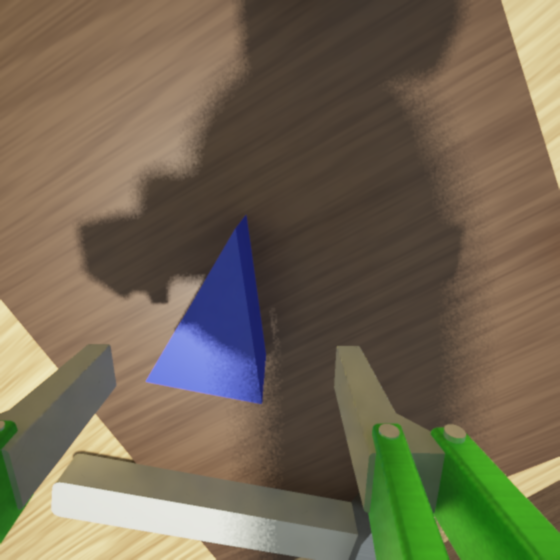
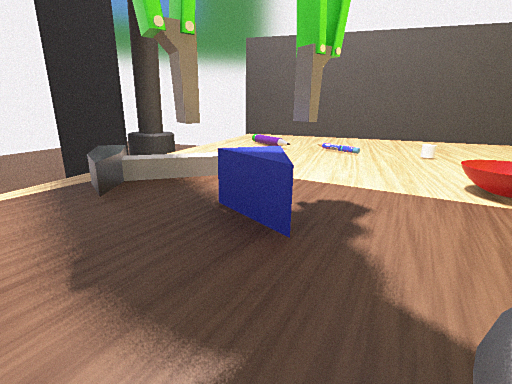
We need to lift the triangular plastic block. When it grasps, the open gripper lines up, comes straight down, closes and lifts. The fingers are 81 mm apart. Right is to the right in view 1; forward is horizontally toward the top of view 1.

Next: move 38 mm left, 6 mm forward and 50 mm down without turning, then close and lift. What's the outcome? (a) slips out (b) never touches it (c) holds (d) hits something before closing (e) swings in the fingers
d

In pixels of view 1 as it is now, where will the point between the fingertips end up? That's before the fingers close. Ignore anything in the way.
[162, 302]

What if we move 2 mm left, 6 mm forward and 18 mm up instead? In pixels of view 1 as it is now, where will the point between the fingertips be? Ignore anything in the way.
[207, 379]
